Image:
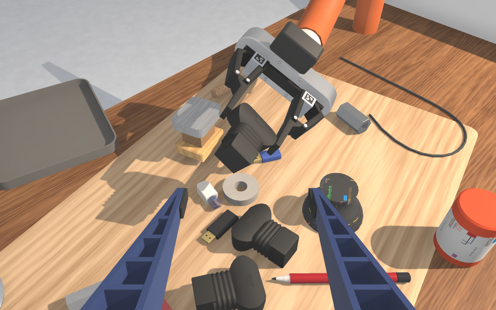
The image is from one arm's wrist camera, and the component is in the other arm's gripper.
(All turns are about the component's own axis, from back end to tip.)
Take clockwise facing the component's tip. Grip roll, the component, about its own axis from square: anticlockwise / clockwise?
Clockwise

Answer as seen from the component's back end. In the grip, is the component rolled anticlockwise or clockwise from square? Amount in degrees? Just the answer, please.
Anticlockwise, 12°

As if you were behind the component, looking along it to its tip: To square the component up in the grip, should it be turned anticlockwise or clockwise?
Clockwise
